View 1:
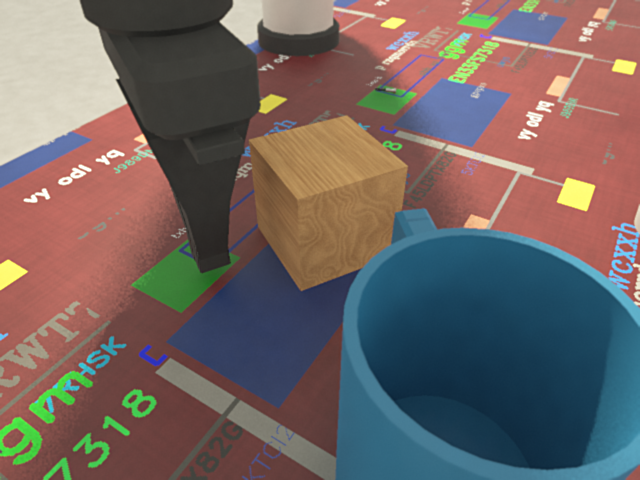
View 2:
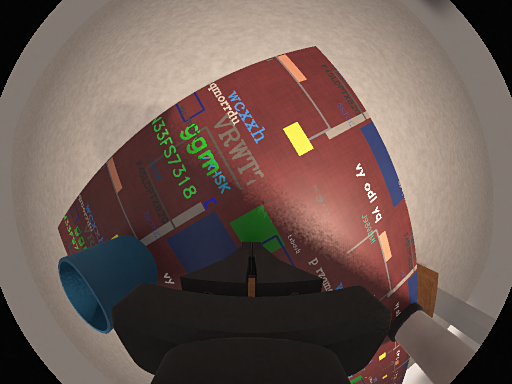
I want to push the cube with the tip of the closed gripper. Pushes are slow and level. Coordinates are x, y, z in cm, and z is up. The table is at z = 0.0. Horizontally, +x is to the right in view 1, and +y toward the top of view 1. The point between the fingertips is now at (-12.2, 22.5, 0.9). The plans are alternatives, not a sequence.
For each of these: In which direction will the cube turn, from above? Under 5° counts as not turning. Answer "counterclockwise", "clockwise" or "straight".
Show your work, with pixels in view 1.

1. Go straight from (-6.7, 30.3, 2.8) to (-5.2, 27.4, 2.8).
Center of mass: (324, 199)
Path: (313, 153) to (337, 177)
Looking along the push, its line passes 1.8 cm left of the center of mass.
Pushing on the left turns it clockwise.
Answer: clockwise

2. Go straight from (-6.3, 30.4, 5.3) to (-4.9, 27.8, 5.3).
Center of mass: (324, 199)
Path: (320, 116) to (343, 138)
Looking along the push, its line passes 2.2 cm left of the center of mass.
Pushing on the left turns it clockwise.
Answer: clockwise
